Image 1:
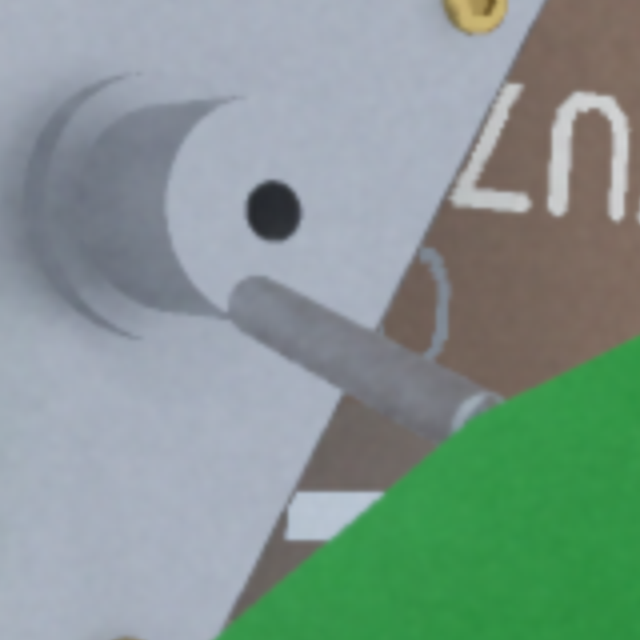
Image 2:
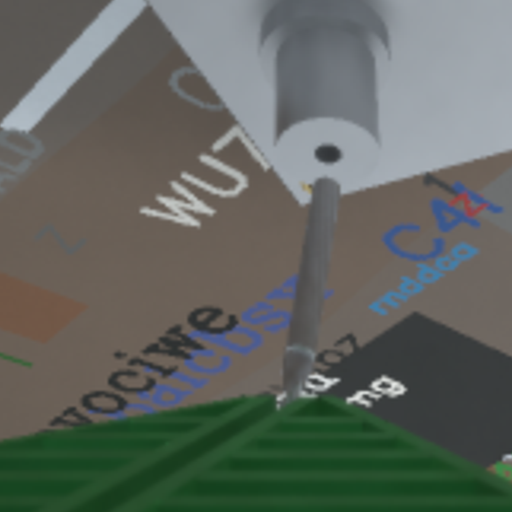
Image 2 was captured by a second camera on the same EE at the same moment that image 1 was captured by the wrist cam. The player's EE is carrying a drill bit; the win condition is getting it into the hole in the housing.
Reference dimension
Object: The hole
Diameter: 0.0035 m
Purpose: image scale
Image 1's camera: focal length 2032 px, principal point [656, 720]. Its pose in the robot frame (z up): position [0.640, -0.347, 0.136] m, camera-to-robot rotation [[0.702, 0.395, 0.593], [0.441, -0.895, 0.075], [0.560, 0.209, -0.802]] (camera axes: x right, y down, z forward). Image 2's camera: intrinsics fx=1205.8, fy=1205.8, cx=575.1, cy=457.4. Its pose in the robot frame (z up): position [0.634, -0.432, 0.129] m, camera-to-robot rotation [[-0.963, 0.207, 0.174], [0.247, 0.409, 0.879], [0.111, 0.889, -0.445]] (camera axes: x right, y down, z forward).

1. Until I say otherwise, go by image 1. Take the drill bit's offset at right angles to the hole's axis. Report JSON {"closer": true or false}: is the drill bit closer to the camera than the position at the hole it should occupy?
{"closer": true}
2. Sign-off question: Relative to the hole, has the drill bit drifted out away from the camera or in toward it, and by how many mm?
In toward the camera, 6.1 mm
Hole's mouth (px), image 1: [273, 211]
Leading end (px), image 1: [254, 304]
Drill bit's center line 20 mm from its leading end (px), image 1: [427, 399]
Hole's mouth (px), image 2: [328, 154]
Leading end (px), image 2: [327, 185]
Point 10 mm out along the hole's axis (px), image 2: [329, 217]
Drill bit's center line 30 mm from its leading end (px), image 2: [294, 390]
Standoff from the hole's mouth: 11.6 mm
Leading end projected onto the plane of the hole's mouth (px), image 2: [325, 109]
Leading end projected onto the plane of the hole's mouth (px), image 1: [172, 295]
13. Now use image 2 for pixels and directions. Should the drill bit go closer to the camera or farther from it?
Farther
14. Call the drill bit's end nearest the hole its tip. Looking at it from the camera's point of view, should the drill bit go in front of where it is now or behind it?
behind
